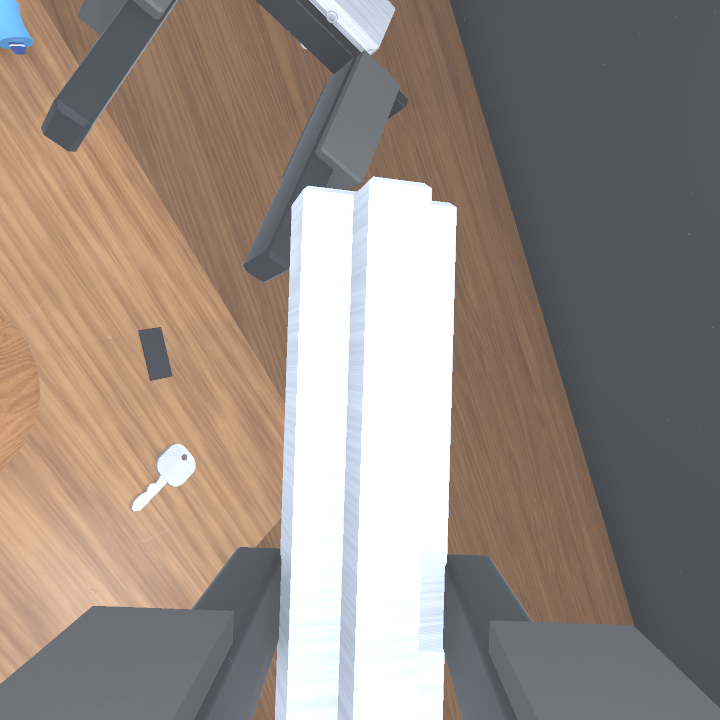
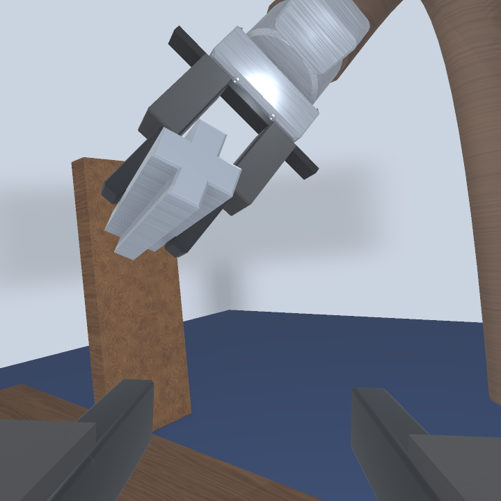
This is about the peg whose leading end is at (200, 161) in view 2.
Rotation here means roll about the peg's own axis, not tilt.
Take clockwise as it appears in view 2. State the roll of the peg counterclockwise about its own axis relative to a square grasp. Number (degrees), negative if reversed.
18
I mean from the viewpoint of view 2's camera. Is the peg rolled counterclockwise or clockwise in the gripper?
counterclockwise
